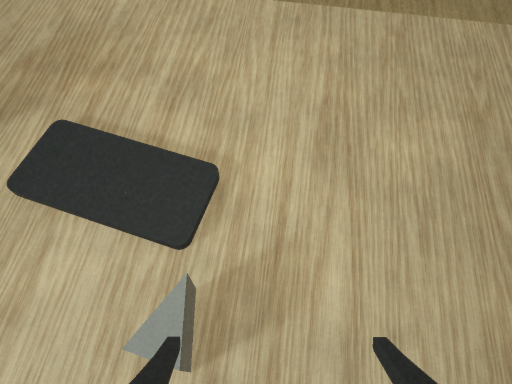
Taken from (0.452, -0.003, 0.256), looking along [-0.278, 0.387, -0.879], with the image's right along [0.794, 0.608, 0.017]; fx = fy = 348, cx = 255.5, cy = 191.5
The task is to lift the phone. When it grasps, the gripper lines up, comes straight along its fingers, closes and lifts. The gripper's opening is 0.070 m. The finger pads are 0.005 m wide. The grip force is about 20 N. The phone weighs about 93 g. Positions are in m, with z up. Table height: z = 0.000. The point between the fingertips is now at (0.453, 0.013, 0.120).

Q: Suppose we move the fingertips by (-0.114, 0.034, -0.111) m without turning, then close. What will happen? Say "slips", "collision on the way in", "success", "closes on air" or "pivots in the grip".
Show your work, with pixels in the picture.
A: Open fingertips: (127, 220) and (218, 221)
Their height above the table: 0.009 m
Way in: a finger hits the phone at (126, 223).
Answer: collision on the way in

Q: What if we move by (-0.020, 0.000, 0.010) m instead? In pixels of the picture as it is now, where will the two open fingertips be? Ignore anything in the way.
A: (133, 301) and (331, 302)

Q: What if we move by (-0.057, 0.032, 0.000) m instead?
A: (135, 195) and (293, 196)

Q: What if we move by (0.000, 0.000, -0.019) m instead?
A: (188, 346) and (358, 346)

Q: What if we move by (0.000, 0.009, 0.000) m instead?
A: (197, 320) and (384, 321)

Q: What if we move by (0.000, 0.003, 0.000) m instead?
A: (185, 335) and (376, 335)

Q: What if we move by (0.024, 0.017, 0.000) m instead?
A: (261, 346) and (454, 346)

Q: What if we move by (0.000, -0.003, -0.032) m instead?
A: (188, 354) and (347, 354)
